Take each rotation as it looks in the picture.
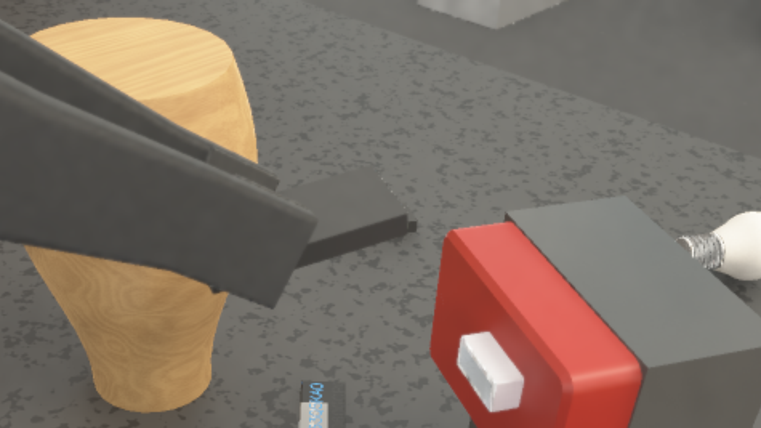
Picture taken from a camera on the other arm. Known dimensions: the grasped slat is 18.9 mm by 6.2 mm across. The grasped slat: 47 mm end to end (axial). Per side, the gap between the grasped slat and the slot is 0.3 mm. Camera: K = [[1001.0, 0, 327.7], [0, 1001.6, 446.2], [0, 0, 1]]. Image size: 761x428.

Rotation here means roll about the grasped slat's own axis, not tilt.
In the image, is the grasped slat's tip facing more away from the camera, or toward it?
Away
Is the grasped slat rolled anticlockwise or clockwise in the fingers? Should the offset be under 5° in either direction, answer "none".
Clockwise
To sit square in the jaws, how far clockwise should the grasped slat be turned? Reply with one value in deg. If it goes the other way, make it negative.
-19.9
